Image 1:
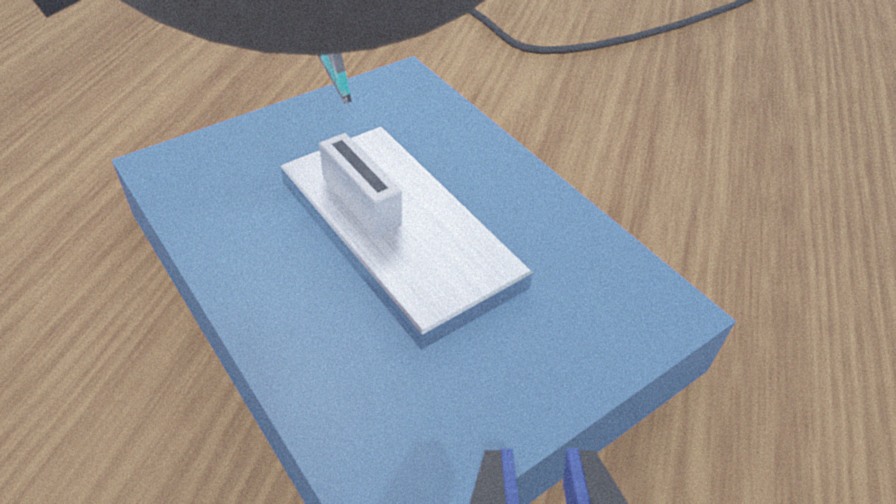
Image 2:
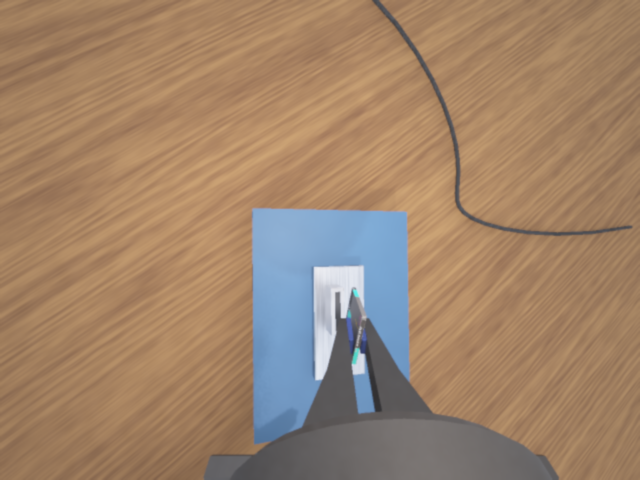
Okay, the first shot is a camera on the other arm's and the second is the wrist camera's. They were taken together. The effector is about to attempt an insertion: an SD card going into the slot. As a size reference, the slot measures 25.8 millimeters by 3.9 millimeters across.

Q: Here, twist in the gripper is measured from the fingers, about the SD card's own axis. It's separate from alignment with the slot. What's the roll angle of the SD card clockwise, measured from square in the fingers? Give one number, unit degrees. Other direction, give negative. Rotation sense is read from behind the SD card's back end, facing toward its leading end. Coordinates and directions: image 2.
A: 9

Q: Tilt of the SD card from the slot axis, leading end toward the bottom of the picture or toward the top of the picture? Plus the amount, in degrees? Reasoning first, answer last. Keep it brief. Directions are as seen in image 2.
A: Leading end at (349, 307)
30 mm back along its center line: (358, 338)
If it were straight, that would be at (373, 322)
The difference has a component of 16.0 px toward the bottom of the picture
At about 2.26 px/mm, that's 16.0 / 2.26 = 7.1 mm
Its back end leans asin(7.1 / 30) = 14° that way, so its leading end points toward the top of the picture
Final answer: 14° up

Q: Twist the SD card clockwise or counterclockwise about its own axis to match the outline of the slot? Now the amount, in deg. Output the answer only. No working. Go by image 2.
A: 8° counterclockwise

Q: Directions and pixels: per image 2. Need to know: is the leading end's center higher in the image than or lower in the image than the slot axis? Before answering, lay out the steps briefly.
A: Leading end at (349, 307), slot at (338, 311)
Gap along the axis ≈ 27.0 mm
Pushed straight in, it lands at (334, 297)
Its miss has a component of 14.1 px toward the top of the picture
Scale that way ≈ 1.54 px/mm
Offset = 14.1 / 1.54 = 9.2 mm
Final answer: Higher

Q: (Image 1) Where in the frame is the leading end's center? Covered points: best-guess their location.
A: (329, 70)

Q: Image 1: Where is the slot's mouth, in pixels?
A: (359, 165)

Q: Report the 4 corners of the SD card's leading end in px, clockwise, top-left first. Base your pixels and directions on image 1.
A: (308, 39), (315, 37), (352, 102), (344, 105)

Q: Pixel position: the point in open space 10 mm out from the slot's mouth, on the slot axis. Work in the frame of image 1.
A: (357, 137)

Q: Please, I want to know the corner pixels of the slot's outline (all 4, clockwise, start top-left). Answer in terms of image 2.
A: (334, 291), (340, 291), (341, 331), (335, 331)

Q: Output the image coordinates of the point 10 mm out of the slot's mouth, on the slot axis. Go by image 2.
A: (343, 315)

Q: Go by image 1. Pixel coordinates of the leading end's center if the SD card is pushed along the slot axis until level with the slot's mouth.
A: (336, 150)

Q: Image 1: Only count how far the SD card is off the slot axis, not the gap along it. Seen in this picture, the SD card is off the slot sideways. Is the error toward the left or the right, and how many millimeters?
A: Toward the left, 6.1 mm

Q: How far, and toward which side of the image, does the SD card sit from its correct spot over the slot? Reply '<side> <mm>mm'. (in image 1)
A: left 6.1mm
